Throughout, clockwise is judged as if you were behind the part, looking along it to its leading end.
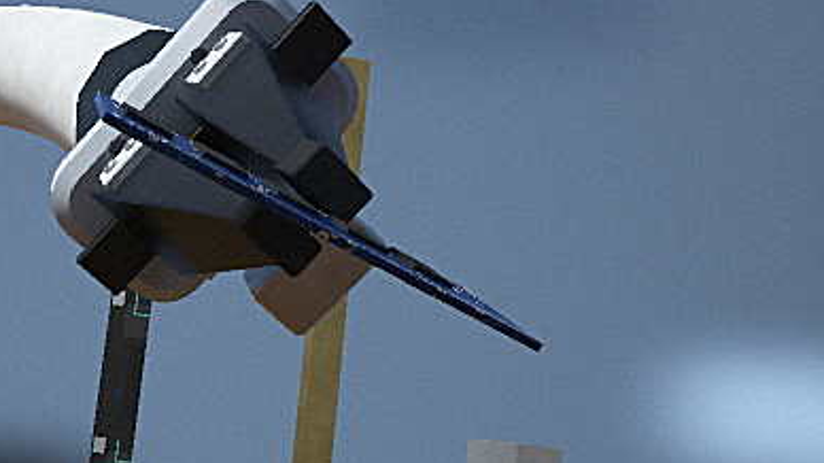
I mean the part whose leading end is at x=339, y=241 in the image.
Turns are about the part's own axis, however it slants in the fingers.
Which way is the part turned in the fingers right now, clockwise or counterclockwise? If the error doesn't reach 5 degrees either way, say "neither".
clockwise
